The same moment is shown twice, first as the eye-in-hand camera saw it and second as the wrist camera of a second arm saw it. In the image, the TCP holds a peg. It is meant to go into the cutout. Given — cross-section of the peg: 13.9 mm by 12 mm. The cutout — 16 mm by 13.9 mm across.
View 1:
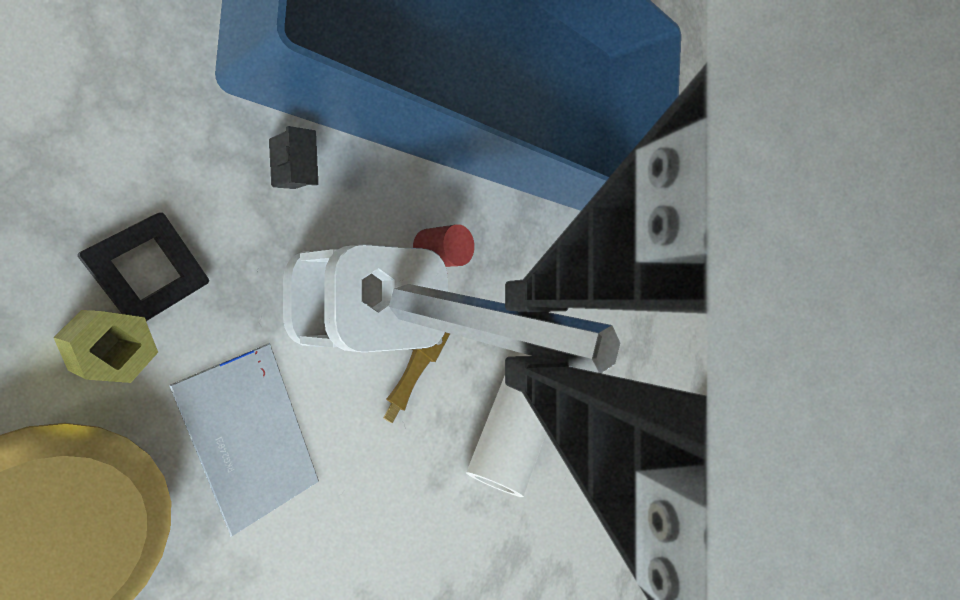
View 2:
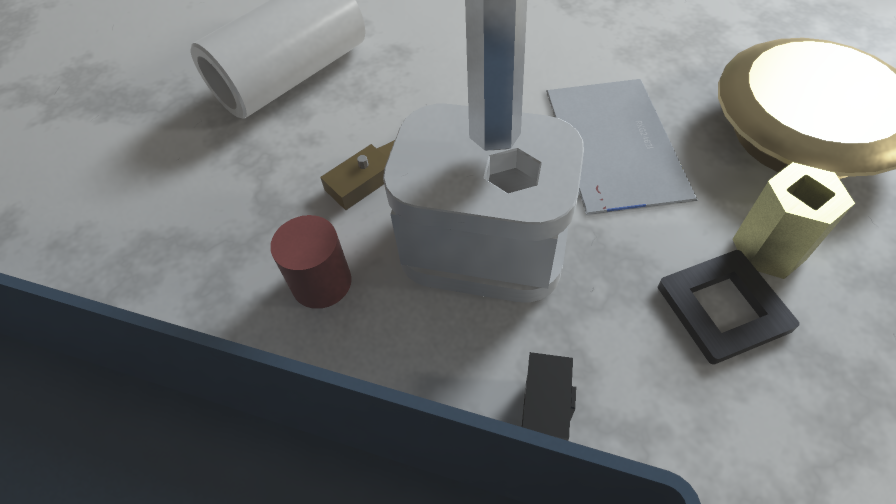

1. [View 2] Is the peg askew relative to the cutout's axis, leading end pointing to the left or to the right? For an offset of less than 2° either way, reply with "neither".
neither
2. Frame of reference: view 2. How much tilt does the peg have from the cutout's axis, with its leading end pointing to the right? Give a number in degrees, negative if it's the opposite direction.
1.2
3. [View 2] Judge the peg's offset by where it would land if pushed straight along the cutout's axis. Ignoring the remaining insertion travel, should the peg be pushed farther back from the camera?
No.
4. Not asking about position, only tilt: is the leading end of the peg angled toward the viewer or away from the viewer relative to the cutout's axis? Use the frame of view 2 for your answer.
toward
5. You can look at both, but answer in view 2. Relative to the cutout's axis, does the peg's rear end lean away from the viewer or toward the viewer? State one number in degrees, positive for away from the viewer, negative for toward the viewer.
8.7
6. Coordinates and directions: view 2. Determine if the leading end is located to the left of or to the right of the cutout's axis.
left
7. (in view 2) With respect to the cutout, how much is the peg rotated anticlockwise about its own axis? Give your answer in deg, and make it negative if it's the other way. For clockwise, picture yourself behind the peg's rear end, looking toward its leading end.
-13.3
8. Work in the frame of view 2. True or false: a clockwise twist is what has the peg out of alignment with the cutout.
True
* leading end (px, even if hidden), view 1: x=401, y=301
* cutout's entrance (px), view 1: x=378, y=290
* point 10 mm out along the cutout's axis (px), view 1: x=393, y=290
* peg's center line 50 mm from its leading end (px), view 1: x=499, y=324
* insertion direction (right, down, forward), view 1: [-0.69, 0.00, 0.72]
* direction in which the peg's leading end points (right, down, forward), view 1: [-0.71, -0.15, 0.68]
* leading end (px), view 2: x=495, y=138
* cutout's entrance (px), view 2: x=512, y=170
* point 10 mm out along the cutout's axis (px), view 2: x=514, y=144
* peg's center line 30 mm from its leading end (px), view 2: x=496, y=31
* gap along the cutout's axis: 7.2 mm
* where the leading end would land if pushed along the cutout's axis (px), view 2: x=494, y=156
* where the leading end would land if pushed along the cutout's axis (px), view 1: x=390, y=301
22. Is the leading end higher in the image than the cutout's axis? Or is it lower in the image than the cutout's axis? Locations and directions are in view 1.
lower
